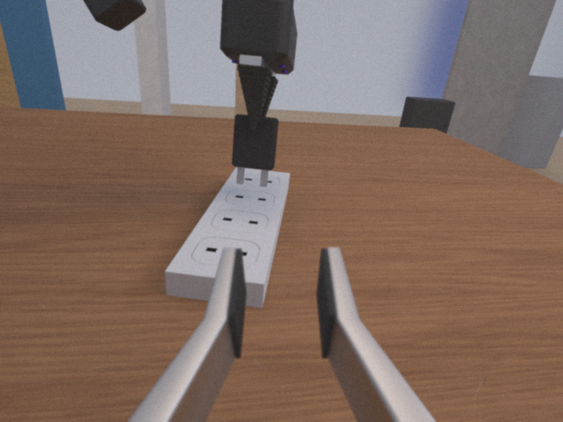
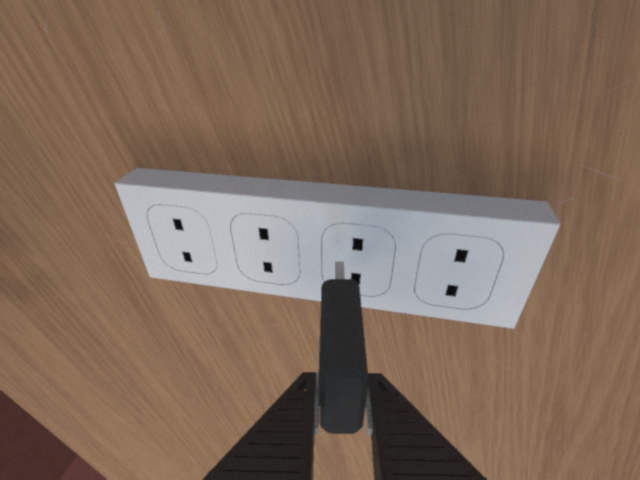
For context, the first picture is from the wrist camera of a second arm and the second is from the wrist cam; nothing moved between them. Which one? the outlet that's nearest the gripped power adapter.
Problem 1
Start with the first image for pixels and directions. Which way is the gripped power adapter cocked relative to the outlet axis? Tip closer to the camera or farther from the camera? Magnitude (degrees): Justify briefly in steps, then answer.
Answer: If it were straight, the gripped power adapter would be seen about 68° from end-on
It's seen about 78° from end-on
Its rear end leans 78 - 68 = 10° farther from the camera, so its tip points closer to the camera
Final answer: 10° closer
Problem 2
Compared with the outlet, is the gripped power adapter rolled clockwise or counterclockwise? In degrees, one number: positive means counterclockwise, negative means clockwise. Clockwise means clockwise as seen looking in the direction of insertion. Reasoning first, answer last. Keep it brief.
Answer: Across its tip, its midline runs from [236, 183] to [266, 186]
Matched to the outlet, that would run from [236, 183] to [266, 186]
So it's rolled about 0°
Final answer: 0
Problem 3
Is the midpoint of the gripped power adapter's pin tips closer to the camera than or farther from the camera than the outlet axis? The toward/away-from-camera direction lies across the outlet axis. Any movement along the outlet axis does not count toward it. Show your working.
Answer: The first image: tip at [251, 185], outlet at [250, 198]
The second image: tip at [338, 283], outlet at [356, 262]
Let g be the gap along the axis, d the offset away from the first image's camera, and s the offset to the right in the first image
s ≈ 0.5 mm
In the first image it looks 12.1 mm out along the axis: 0.91 g + 0.41 d = 12.1
In the second image it looks -6.2 mm across the axis (right is positive): 0.96 d + 0.26 s = -6.2
Solving: g = 16.3 mm, d = -6.6 mm
Final answer: closer
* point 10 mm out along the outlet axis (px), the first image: [251, 188]
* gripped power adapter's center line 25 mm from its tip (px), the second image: [340, 324]
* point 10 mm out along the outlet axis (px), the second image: [354, 274]
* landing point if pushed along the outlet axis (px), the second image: [344, 262]
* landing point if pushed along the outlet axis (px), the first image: [251, 200]
